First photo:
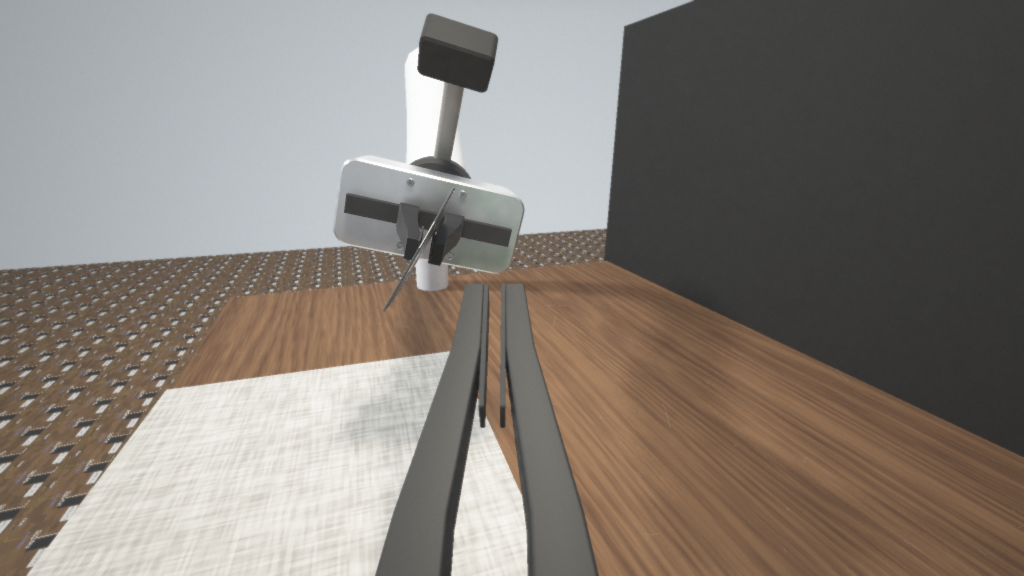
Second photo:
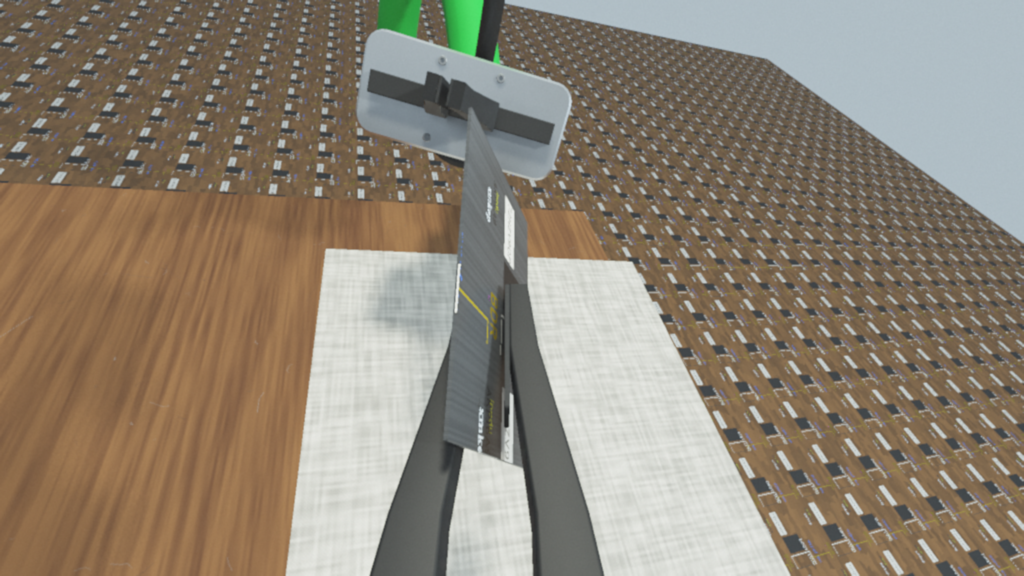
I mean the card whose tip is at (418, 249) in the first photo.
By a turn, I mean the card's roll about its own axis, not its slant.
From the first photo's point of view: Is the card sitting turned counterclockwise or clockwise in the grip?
clockwise
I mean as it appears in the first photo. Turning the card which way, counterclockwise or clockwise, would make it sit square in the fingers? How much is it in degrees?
19° counterclockwise
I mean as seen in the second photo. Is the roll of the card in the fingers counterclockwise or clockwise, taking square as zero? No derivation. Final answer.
counterclockwise
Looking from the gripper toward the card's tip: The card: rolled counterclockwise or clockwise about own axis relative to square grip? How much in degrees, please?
19° counterclockwise
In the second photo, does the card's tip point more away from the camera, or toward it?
away
